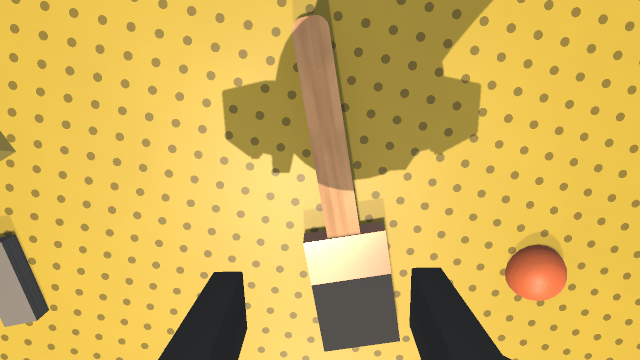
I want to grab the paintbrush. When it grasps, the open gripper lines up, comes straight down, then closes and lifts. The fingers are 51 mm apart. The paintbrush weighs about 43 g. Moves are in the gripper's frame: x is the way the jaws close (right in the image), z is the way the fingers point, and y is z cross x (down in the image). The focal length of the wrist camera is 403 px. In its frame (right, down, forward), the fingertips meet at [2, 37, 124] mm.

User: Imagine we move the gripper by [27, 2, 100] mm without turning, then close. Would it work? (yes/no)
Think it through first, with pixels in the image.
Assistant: Open fingertips: [328, 201] and [421, 199]
Their height above the table: 5 mm
Way in: a finger hits the paintbrush at [328, 188].
Answer: no

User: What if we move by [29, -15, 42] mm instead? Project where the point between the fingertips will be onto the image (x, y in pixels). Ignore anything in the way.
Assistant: [397, 207]

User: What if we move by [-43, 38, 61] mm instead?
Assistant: [239, 302]
